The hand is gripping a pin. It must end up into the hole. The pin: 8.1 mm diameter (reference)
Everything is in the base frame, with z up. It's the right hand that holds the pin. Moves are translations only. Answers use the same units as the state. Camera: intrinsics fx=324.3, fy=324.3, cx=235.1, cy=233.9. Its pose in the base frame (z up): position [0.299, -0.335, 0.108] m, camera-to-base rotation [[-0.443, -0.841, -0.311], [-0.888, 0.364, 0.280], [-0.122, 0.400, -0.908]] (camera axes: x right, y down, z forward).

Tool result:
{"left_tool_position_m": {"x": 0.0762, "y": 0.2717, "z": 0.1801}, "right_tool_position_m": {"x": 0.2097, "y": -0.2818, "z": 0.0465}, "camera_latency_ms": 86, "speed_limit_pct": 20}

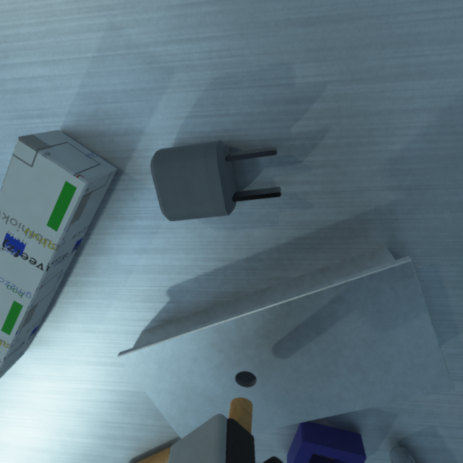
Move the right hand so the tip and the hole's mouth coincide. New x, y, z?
{"x": 0.2099, "y": -0.2825, "z": 0.0355}
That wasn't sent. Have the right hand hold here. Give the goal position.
{"x": 0.2097, "y": -0.2818, "z": 0.0465}
